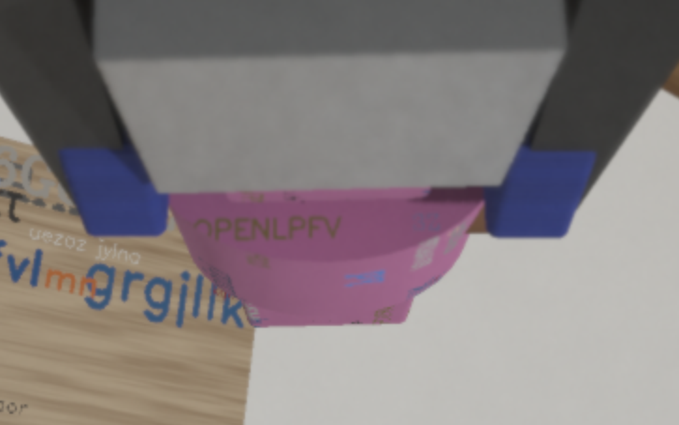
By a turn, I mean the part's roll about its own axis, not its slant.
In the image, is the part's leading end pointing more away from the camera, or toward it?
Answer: away
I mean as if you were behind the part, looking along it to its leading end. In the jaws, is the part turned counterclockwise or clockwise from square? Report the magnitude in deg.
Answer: 2° counterclockwise
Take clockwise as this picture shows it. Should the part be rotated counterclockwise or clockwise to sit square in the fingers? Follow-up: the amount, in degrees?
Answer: 2° clockwise
